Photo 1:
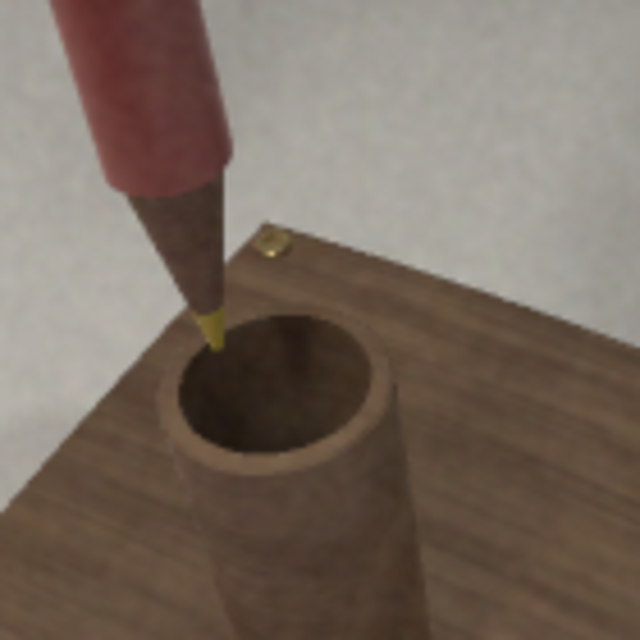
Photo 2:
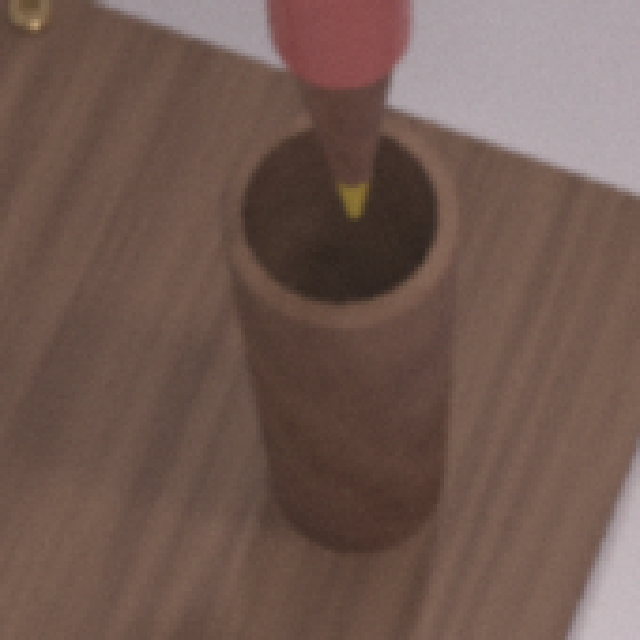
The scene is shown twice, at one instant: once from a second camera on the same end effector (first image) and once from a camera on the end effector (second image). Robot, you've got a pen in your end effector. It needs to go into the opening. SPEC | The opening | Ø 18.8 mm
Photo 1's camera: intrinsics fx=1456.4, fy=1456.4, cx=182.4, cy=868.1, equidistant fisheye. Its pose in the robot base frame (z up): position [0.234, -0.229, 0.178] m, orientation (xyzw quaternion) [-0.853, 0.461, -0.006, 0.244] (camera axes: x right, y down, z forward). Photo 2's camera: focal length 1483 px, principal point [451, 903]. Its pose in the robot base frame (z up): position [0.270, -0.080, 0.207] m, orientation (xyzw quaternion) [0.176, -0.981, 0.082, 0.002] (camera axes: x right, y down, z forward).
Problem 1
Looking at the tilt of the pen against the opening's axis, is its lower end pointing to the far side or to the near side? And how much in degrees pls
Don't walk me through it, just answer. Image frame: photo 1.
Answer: near side, 0.4°

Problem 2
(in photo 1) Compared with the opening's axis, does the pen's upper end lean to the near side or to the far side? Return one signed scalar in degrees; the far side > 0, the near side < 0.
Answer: +0.4

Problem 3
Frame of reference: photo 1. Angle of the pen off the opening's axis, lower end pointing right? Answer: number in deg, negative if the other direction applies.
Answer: -1.0
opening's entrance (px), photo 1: [274, 381]
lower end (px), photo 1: [217, 346]
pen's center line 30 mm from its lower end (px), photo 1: [147, 82]
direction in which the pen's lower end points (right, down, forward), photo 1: [0.20, 0.43, 0.88]
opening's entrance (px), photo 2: [340, 213]
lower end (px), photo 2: [354, 211]
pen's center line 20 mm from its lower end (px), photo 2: [342, 47]
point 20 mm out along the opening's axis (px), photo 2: [330, 61]
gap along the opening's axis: 6.1 mm
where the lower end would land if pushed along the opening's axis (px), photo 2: [356, 252]
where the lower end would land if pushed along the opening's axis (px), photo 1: [230, 391]

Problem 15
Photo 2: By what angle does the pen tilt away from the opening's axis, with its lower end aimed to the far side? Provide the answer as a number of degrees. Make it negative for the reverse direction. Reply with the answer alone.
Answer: -0.8

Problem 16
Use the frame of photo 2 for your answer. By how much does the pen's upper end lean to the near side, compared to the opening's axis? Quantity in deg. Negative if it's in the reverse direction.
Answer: -0.8
